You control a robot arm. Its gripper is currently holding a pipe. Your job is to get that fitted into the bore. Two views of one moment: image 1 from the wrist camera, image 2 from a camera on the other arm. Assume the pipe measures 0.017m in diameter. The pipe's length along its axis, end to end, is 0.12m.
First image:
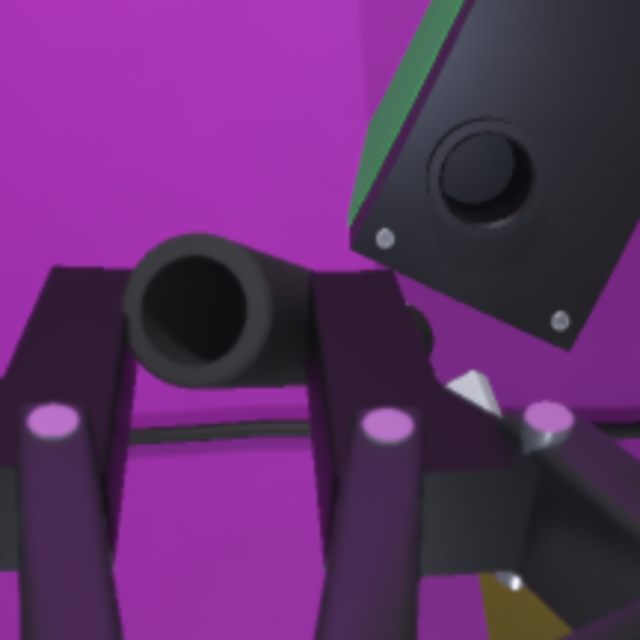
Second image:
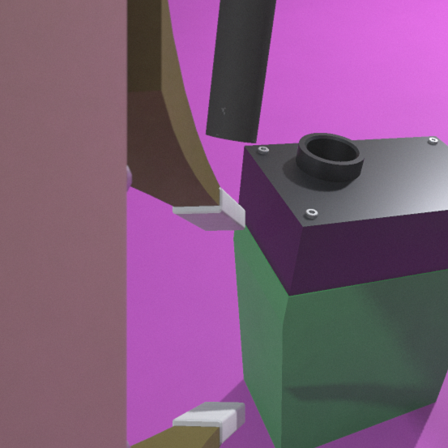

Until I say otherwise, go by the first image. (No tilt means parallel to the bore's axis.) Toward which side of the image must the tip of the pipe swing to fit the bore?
Left
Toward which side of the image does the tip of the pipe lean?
Right
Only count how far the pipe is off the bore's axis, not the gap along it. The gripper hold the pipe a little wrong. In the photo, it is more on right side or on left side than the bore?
Left side
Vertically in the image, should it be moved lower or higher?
Higher
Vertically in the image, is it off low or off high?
Low
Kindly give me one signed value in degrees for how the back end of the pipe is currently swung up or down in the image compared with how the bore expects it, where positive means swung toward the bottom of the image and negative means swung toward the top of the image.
-17°
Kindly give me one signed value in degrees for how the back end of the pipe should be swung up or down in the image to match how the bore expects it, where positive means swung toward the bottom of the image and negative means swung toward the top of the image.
+17°
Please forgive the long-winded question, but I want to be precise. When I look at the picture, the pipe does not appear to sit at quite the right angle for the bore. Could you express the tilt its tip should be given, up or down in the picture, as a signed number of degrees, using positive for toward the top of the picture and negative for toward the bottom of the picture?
+17°
